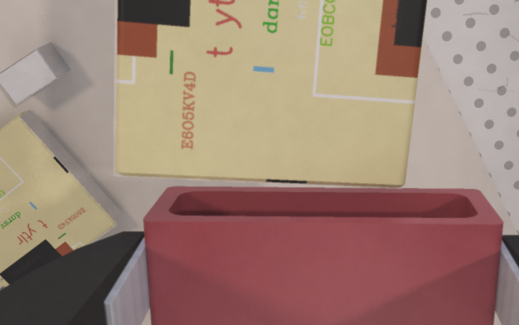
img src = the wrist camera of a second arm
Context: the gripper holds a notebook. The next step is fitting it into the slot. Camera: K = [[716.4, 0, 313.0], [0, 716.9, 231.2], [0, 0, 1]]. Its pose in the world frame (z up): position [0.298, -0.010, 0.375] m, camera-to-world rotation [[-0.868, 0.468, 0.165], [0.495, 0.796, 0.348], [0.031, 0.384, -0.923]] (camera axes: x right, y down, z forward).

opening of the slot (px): (322, 203)
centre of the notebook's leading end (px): (262, 176)
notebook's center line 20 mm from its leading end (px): (267, 99)
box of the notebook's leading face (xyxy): [115, 164, 404, 188]
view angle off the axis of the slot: 73.2 degrees
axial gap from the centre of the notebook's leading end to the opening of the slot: 7.6 mm
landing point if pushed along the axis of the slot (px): (262, 204)
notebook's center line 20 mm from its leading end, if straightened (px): (260, 99)

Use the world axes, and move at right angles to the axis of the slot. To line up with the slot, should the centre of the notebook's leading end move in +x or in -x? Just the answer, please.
-x

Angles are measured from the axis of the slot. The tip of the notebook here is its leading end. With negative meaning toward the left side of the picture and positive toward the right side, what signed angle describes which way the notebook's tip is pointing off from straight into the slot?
-4.7°

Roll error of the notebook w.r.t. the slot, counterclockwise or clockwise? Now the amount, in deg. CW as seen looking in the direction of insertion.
11.6 degrees counterclockwise

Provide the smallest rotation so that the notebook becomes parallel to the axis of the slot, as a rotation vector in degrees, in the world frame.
[-3, 1, 5]

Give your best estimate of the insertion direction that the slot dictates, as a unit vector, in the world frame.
[0.50, 0.86, 0.06]

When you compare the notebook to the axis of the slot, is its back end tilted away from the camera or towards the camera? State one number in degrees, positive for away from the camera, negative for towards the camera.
3.3

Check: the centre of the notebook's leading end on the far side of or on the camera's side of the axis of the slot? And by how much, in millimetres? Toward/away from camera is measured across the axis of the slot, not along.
0.6 mm to the camera's side
